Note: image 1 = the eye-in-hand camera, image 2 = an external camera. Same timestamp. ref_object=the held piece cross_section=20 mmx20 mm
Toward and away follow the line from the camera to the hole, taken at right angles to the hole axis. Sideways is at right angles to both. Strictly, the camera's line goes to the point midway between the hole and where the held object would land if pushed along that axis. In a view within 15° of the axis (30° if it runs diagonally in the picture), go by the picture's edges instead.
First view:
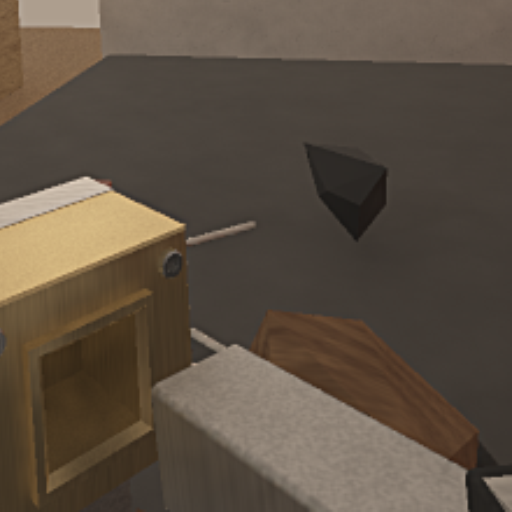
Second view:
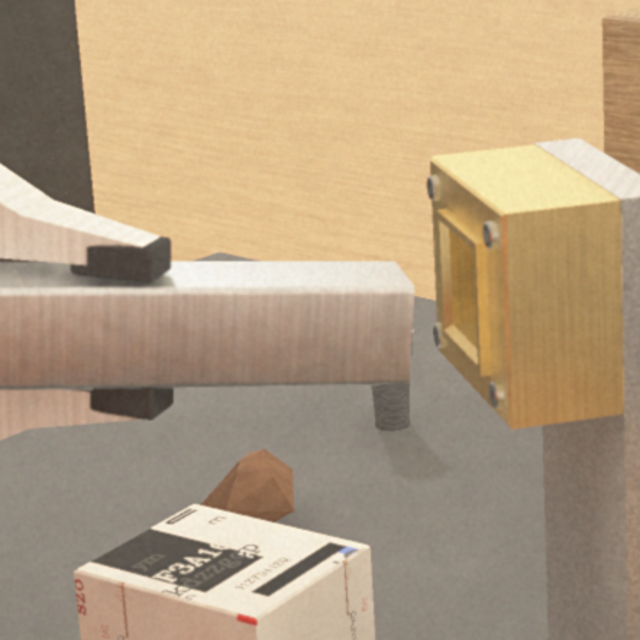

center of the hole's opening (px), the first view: (98, 395)
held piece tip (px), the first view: (203, 423)
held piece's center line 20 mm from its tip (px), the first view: (300, 492)
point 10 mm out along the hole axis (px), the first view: (135, 427)
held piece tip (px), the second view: (401, 321)
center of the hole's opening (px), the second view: (458, 291)
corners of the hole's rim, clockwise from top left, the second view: (441, 229), (471, 255), (475, 355), (445, 325)
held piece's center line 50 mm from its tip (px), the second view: (146, 324)
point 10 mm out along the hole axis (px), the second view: (410, 297)
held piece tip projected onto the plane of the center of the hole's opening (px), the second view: (473, 312)
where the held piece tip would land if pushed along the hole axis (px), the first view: (144, 377)

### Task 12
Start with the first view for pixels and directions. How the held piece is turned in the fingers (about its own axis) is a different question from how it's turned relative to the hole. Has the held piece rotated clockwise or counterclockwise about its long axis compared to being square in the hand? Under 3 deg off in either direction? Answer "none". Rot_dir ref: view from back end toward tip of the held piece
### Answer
none

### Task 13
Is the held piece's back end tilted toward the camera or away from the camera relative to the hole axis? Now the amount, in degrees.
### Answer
toward, 7 deg

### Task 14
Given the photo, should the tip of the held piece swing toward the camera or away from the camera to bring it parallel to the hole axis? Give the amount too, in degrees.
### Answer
toward, 7 deg

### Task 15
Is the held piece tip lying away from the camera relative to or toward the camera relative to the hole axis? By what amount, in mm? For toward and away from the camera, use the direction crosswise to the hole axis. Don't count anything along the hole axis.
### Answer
away, 8 mm

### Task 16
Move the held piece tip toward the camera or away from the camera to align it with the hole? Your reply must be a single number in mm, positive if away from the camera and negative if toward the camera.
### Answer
-8

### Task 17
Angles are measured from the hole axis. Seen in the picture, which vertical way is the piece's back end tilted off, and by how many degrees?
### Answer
Up, 2°

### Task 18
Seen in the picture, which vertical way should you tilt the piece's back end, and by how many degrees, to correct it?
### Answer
Down, 2°

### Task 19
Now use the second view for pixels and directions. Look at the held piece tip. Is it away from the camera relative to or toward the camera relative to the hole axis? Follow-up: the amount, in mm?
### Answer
toward, 10 mm

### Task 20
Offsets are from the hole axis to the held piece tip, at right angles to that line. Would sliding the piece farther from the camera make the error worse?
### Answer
No
